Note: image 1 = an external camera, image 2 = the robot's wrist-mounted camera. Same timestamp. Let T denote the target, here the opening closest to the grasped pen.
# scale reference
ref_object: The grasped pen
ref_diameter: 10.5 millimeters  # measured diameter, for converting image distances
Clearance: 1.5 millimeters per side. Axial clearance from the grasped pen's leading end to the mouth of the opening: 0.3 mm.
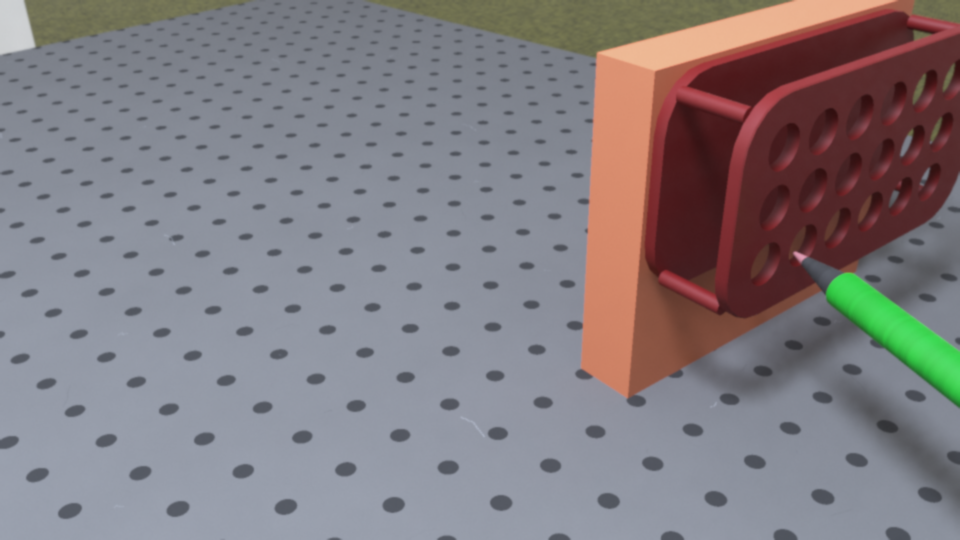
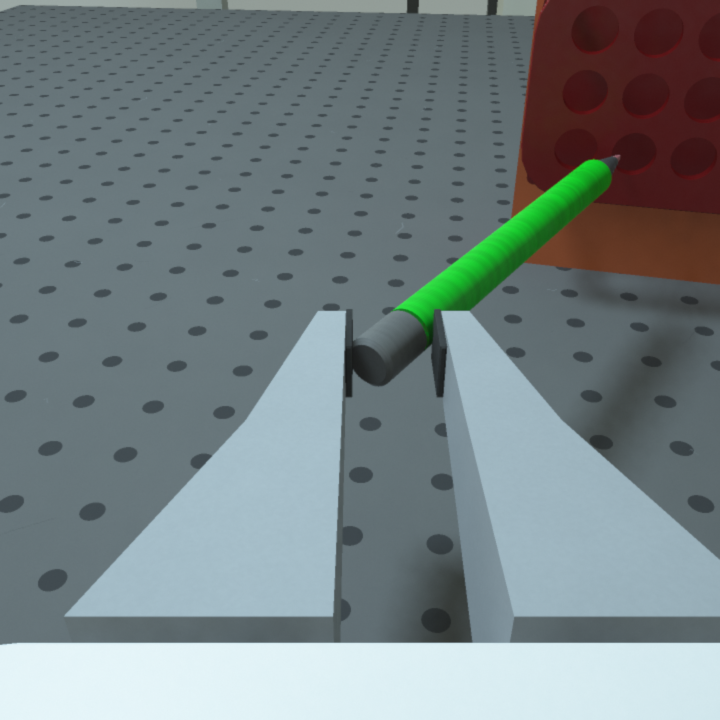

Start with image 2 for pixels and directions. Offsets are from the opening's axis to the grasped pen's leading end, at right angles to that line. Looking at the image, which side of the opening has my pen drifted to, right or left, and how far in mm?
Left, 4.4 mm
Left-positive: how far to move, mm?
-4.4 mm
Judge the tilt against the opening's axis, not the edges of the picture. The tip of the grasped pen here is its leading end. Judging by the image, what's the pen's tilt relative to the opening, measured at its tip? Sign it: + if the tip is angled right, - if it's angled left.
19.5°
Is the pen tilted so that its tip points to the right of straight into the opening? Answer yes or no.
yes
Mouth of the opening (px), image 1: (803, 245)
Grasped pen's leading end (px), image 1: (794, 253)
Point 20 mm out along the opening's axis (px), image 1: (864, 271)
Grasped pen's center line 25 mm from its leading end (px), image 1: (849, 295)
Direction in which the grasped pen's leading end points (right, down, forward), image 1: [-0.31, -0.47, 0.83]
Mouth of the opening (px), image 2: (633, 154)
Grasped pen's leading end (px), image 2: (618, 156)
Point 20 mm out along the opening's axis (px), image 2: (636, 176)
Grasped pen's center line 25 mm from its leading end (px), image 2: (590, 180)
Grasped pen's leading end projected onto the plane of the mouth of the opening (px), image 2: (618, 156)
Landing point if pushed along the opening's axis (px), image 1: (793, 252)
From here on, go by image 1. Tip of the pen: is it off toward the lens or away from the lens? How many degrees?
Away from the lens, 17.4°
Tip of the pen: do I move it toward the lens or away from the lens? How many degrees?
Toward the lens, 17.4°
